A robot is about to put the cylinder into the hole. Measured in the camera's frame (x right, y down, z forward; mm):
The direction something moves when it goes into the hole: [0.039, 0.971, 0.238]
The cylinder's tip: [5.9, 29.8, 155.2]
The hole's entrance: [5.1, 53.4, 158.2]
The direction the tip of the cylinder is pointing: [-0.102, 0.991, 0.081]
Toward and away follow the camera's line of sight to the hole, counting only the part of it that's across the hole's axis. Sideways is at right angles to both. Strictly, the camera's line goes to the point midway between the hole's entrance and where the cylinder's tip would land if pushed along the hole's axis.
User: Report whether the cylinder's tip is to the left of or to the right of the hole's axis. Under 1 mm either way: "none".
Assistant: right
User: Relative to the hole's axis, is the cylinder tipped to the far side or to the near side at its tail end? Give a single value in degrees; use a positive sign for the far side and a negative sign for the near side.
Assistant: +9
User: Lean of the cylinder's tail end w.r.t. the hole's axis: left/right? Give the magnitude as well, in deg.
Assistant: 8 deg right
